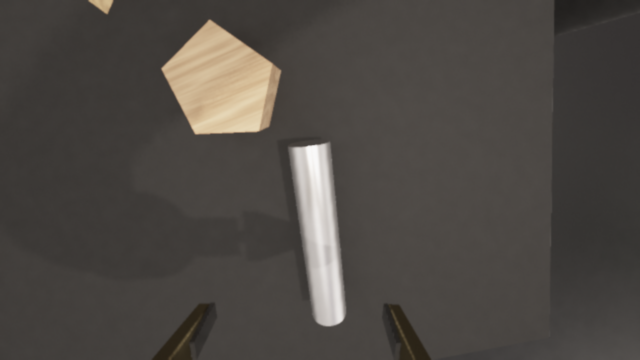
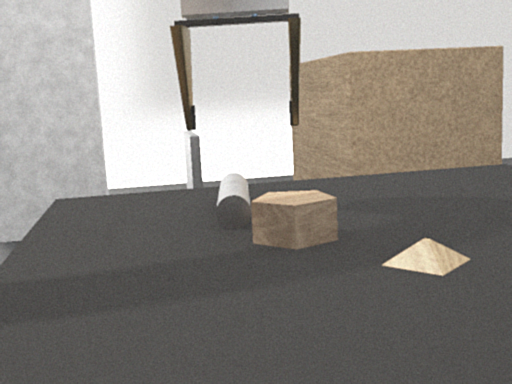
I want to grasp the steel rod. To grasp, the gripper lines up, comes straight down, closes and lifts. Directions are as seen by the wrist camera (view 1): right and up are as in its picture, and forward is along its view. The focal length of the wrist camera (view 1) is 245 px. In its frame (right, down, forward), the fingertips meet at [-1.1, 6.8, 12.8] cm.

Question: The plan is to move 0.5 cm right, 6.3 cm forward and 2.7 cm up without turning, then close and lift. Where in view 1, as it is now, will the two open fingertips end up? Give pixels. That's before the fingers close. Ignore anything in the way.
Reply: [257, 232] and [368, 233]

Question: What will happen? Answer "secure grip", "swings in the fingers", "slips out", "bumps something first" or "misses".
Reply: secure grip
